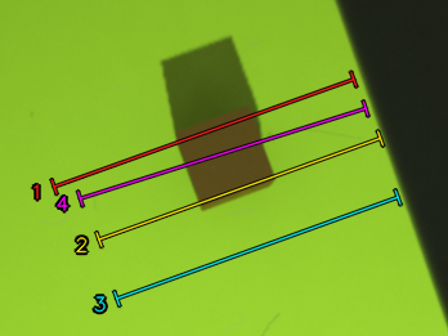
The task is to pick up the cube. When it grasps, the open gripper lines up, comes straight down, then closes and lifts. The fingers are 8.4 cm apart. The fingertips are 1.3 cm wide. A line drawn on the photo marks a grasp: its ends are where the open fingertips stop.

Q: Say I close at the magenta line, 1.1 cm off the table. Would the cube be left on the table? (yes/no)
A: no
